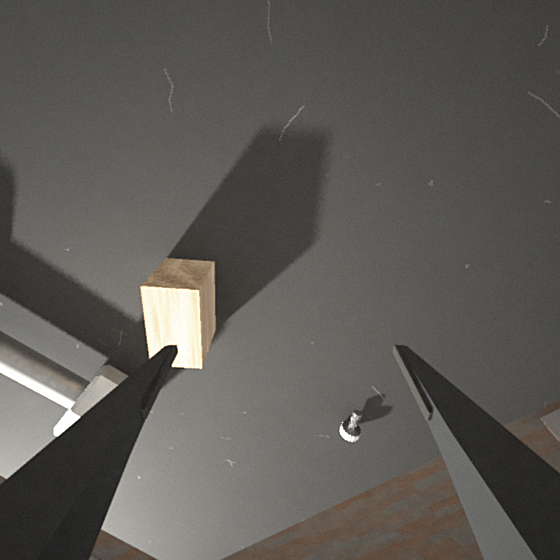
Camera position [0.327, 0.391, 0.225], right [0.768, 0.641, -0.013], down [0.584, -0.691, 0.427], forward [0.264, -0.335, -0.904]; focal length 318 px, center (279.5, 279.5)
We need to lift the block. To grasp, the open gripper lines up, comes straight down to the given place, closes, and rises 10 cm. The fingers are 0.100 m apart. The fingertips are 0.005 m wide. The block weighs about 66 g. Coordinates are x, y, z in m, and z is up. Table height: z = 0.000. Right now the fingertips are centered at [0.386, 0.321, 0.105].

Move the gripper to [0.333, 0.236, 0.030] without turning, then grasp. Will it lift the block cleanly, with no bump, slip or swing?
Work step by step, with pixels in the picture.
Open fingertips: [83, 317] and [221, 317]
Their height above the table: 0.030 m
Way in: clear.
The fingers overlap it by 0.018 m from their tips.
Width at the pads: 0.036 m
Once gripped, the pads press on it head-on.
Weight: about 66 g
Center of mass: [183, 311], 0.002 m horizontally from the middle of where it's gripped
The pads can hold that.
Answer: Yes

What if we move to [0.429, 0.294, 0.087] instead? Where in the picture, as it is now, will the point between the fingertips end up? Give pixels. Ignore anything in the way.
[311, 396]

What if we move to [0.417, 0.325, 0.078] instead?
[330, 342]
